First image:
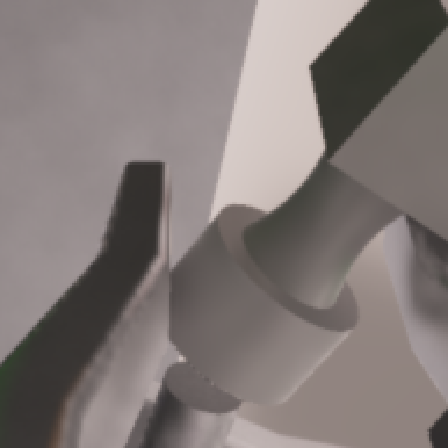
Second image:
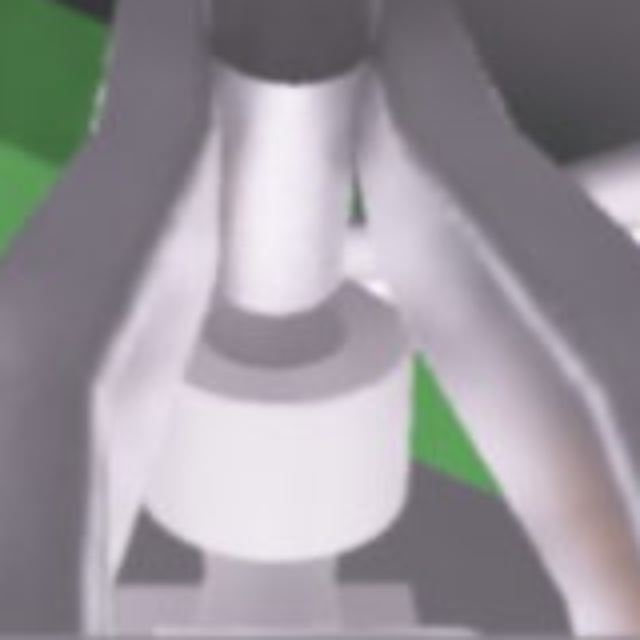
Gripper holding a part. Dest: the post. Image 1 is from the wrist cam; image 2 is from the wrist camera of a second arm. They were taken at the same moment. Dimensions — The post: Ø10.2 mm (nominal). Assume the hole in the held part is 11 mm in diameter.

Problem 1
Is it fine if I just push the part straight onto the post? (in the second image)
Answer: No. Swing the part's rear end 2.7° left and 17.8° farther from the camera, pivoting on its leading end. Then push it straight on.
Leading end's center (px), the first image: (223, 340)
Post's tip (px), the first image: (203, 386)
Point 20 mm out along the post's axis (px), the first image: (255, 254)
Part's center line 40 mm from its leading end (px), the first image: (439, 94)
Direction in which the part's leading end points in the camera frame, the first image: [-0.58, 0.71, 0.40]
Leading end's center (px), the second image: (273, 330)
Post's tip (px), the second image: (273, 260)
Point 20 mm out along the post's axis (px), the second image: (261, 434)
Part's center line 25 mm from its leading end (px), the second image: (269, 601)
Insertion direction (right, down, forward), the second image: [0.00, -0.76, -0.65]
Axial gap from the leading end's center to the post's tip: 7.5 mm
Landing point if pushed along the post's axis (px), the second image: (278, 261)
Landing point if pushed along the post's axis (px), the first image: (204, 388)
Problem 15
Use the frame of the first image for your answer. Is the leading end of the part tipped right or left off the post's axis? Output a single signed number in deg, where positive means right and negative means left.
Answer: -17.7
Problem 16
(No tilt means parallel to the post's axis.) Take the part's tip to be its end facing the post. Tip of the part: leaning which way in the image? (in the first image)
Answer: Left
